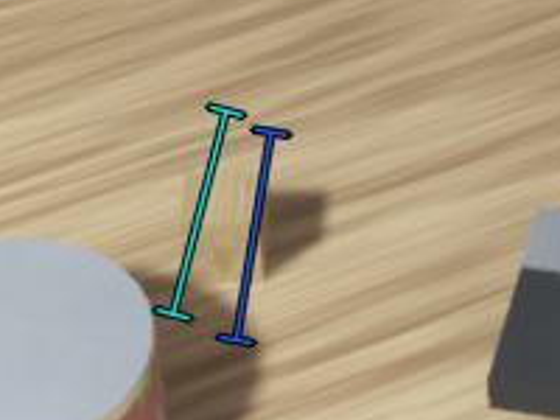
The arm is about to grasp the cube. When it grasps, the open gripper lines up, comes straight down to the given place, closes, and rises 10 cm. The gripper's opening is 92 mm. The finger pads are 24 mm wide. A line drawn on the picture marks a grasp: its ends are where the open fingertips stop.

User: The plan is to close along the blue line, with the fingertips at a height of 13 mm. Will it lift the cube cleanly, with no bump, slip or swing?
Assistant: Yes
